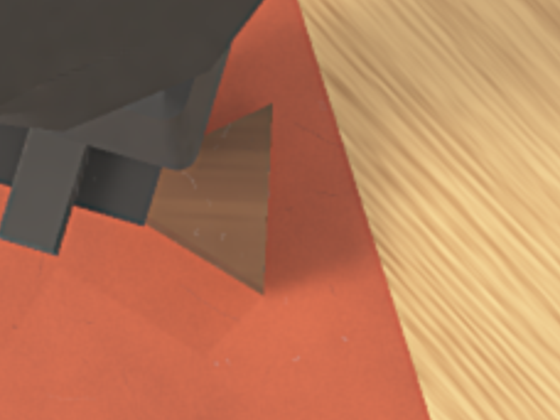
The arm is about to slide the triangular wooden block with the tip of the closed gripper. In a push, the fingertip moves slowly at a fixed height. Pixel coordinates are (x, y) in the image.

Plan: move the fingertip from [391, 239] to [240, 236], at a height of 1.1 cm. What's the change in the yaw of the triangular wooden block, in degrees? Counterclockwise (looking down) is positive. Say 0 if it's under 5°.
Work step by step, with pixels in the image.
In the image, it goes mostly left.
The center of mass is at [212, 198].
The push's line passes below the center of mass.
Pushing left, below the center of mass, turns it clockwise.
Answer: -14
